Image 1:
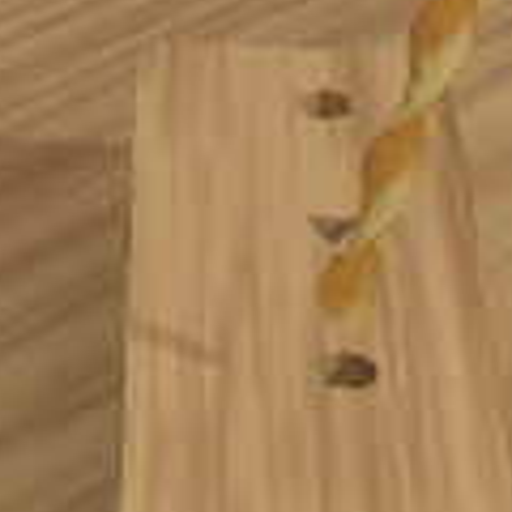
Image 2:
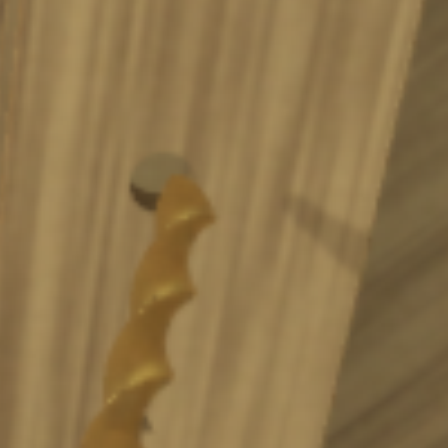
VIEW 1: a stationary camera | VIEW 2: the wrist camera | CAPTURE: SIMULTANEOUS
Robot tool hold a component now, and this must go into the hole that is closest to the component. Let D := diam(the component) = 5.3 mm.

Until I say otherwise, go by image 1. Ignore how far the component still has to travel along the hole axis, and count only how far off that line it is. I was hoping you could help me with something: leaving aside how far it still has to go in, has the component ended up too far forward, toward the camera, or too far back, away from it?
forward
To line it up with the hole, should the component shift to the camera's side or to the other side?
the other side
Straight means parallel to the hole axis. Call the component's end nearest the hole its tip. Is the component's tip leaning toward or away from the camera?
It's leaning toward the camera.
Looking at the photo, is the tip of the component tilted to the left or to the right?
To the left.
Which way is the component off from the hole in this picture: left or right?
left
